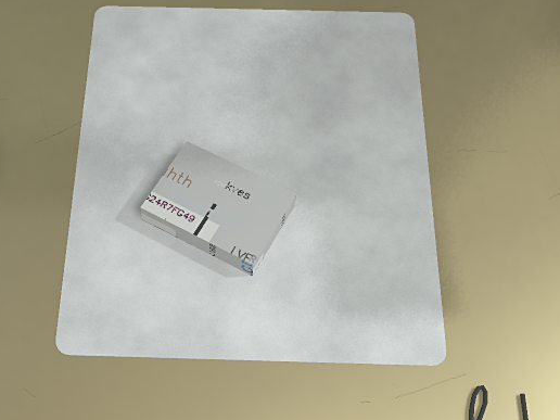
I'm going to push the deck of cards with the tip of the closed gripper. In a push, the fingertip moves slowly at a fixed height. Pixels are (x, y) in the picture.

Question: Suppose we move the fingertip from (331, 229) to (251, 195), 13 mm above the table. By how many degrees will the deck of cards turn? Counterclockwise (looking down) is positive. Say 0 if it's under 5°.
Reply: 19
